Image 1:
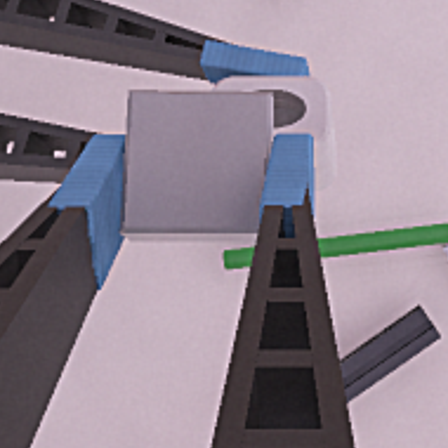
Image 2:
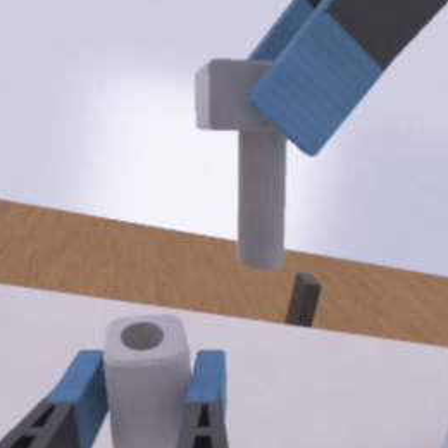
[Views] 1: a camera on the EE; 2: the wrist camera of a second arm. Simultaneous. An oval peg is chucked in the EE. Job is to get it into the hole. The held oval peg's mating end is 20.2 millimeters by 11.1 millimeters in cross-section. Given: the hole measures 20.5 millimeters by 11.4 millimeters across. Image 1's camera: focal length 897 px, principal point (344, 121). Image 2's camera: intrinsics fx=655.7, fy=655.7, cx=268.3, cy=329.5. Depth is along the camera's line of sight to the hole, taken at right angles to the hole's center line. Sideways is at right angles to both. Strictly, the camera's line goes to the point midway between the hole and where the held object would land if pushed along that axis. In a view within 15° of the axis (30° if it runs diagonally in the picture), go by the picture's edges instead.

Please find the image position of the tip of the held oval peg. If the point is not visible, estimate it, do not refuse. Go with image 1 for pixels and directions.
(216, 200)
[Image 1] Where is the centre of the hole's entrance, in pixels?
(269, 108)
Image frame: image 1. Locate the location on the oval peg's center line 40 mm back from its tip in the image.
(199, 164)
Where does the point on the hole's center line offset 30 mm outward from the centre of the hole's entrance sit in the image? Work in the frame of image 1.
(256, 70)
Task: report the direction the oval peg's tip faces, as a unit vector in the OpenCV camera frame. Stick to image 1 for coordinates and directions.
[-0.05, 0.26, 0.96]
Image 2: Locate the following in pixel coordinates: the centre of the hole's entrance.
(142, 335)
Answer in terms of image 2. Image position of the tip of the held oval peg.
(260, 261)
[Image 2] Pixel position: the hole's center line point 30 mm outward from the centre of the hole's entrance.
(133, 222)
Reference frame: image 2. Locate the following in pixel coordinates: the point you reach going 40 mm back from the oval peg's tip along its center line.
(263, 88)
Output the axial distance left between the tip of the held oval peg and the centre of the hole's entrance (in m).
0.0210 m
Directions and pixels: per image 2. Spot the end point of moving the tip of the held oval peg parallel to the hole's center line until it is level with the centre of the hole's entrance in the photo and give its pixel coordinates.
(260, 340)
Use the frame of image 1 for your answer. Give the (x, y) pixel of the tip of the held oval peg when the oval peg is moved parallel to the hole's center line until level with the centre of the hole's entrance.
(229, 217)
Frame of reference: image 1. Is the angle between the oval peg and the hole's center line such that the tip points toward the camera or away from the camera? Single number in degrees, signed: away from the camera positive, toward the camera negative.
4
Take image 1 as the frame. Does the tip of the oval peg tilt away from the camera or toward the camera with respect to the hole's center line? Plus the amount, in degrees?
away, 4°
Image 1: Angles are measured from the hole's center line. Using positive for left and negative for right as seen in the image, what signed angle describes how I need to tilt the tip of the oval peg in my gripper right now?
-3°
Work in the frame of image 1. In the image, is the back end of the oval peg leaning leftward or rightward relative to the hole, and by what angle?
Rightward, 3°
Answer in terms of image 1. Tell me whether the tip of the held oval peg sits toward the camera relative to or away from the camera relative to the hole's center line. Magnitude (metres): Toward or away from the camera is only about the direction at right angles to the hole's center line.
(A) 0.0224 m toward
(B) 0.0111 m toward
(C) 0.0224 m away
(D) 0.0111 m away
A
